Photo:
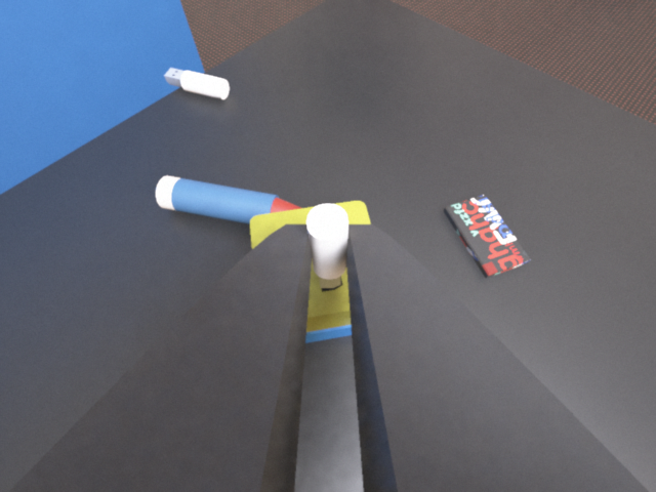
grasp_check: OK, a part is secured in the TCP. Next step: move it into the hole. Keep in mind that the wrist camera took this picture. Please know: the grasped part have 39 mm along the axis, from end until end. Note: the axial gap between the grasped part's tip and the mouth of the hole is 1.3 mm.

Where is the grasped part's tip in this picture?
(330, 278)
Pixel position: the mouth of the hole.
(330, 279)
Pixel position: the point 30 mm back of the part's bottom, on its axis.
(328, 237)
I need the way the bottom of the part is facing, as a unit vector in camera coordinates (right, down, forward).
[0.03, 0.47, 0.88]
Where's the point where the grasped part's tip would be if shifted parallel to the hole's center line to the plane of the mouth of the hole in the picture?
(330, 279)
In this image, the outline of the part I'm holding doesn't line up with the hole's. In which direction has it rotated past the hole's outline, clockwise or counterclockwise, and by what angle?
Clockwise, 9.9°.
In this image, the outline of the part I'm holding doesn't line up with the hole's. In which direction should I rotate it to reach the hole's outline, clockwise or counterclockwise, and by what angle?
Counterclockwise, 9.9°.
